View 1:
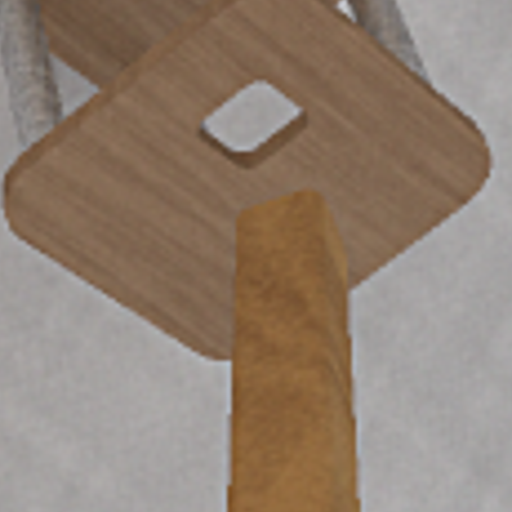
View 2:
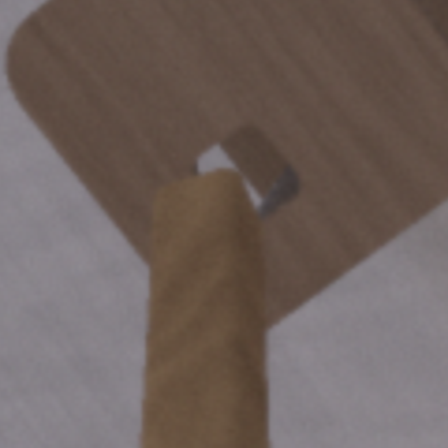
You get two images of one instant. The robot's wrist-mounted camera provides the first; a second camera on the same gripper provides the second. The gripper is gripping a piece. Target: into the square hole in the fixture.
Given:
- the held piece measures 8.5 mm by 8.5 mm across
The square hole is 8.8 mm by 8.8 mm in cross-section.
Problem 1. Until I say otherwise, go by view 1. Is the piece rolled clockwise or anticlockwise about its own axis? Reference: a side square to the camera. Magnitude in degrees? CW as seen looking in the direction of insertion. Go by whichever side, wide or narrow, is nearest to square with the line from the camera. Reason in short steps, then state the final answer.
Across its tip, its midline runs from (247, 249) to (335, 221)
Square to the camera, that would run from (244, 235) to (338, 234)
So it's rolled about 20° anticlockwise
Final answer: anticlockwise, 20 degrees

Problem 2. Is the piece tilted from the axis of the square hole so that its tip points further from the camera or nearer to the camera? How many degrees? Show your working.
If it were straight, the piece would be seen about 47° from end-on
It's seen about 31° from end-on
Its tail end leans 47 - 31 = 16° nearer to the camera, so its tip points further from the camera
Final answer: further, 16 degrees

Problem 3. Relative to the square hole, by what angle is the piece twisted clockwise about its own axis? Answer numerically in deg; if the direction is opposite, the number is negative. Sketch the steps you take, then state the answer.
Across its tip, its midline runs from (247, 249) to (335, 221)
Matched to the square hole, that would run from (256, 261) to (326, 208)
So it's rolled about 21° clockwise
Final answer: 21
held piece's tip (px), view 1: (291, 235)
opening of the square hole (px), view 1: (253, 126)
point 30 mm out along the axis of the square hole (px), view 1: (329, 357)
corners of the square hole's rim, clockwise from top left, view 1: (189, 131), (259, 76), (316, 120), (248, 174)
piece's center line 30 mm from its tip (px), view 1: (293, 433)
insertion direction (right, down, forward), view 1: [-0.22, -0.59, 0.78]
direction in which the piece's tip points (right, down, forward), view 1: [0.00, -0.39, 0.92]
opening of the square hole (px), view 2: (246, 178)
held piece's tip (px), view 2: (208, 213)
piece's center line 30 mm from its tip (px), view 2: (206, 412)
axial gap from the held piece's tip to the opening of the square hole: 14.3 mm
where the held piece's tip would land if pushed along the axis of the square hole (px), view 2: (242, 170)
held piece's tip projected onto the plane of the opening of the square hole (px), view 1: (257, 131)

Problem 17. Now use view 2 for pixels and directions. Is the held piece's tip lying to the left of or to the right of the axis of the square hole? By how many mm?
left, 0.4 mm
